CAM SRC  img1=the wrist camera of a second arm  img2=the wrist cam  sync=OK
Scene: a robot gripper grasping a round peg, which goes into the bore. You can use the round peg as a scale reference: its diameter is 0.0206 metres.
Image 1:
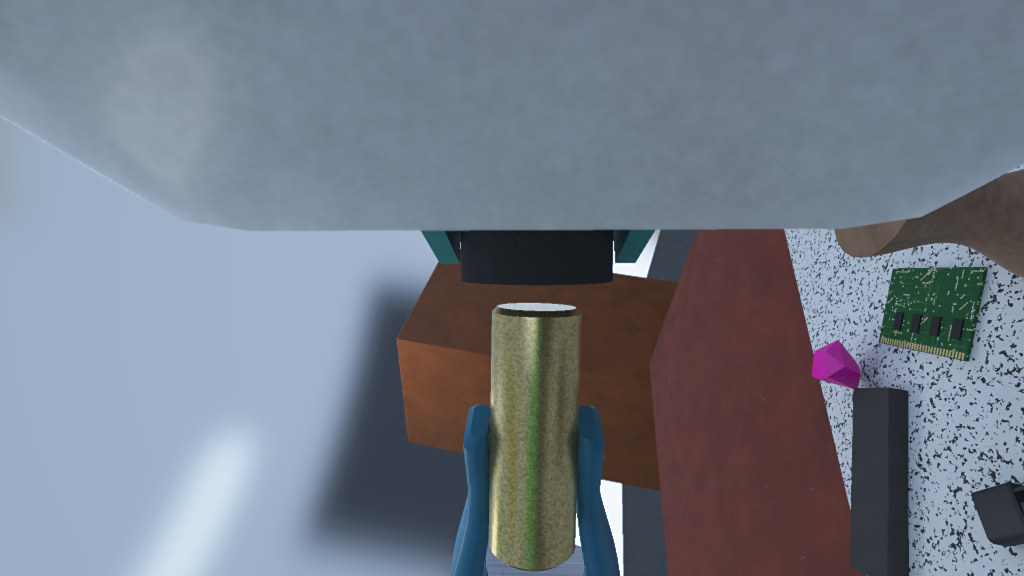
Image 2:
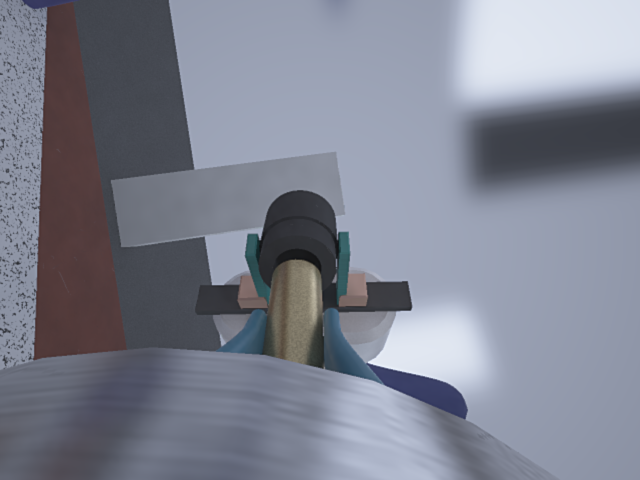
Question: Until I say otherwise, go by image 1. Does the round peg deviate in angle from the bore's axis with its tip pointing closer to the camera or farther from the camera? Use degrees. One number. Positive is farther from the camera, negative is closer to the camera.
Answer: +1

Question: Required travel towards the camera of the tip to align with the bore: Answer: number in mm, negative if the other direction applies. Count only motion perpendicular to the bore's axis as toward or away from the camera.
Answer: -0.1

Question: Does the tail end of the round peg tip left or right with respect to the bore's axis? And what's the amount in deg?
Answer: 1 degree left

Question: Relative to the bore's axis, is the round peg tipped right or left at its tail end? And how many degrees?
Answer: 1 degree left
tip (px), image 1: [536, 306]
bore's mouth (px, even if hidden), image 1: [536, 280]
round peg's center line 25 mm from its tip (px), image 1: [534, 413]
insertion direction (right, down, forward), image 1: [0.00, -1.00, -0.07]
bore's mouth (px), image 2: [297, 268]
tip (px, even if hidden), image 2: [296, 277]
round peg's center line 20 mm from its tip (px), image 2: [295, 311]
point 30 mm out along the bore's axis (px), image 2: [294, 318]
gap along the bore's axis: 6.1 mm
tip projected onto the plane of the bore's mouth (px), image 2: [297, 268]
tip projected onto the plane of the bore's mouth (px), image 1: [536, 280]
